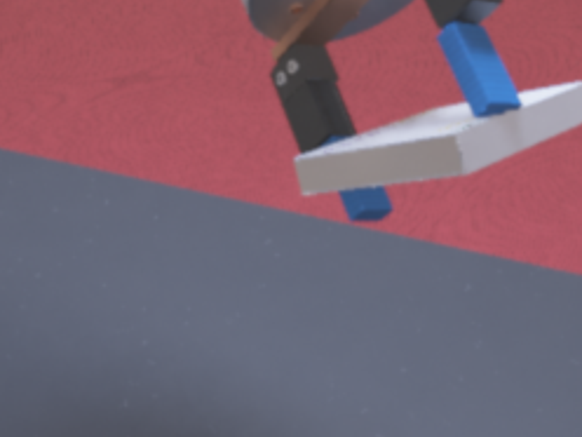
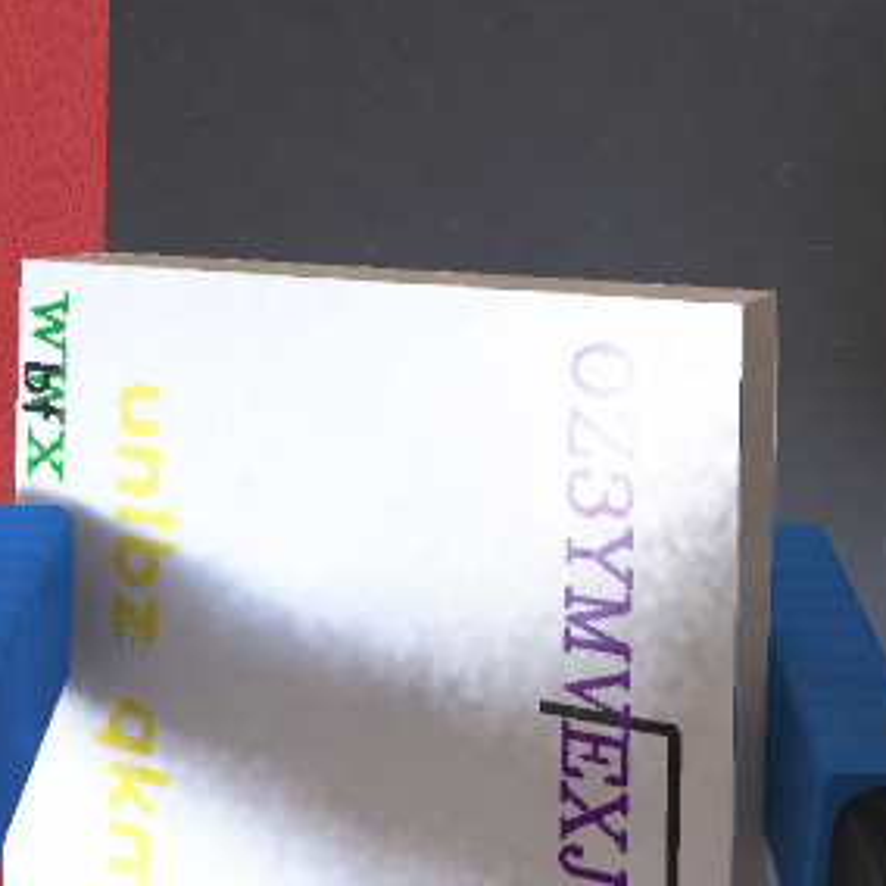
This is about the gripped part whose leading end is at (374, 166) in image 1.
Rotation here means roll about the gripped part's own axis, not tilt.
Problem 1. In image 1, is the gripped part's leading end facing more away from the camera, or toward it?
toward

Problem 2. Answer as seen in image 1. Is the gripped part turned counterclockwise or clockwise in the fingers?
clockwise

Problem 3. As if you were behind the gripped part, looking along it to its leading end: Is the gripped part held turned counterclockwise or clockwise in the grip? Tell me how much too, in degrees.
26 degrees counterclockwise

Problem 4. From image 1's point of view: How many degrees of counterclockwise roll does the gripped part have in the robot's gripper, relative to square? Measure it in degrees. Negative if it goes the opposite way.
-26
